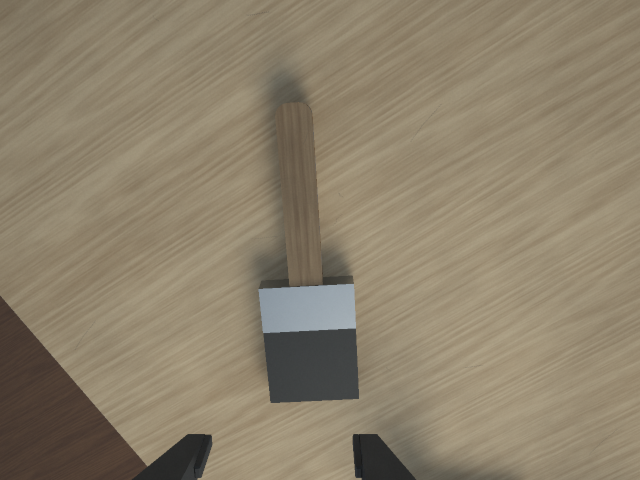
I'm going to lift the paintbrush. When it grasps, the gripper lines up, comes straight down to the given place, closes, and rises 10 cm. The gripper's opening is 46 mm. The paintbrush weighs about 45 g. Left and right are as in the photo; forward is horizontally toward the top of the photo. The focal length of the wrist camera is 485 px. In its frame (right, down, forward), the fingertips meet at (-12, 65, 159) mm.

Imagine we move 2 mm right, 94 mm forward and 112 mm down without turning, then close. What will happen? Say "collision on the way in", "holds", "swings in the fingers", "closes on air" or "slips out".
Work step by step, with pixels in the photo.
Open fingertips: (255, 127) and (348, 126)
Their height above the table: 9 mm
Way in: clear.
The fingers overlap it by 3 mm from their tips.
Width at the pads: 17 mm
Once gripped, the pads press on it head-on.
Weight: about 45 g
Center of mass: (307, 291), 88 mm horizontally from the middle of where it's gripped
The pads can hold that.
Answer: holds
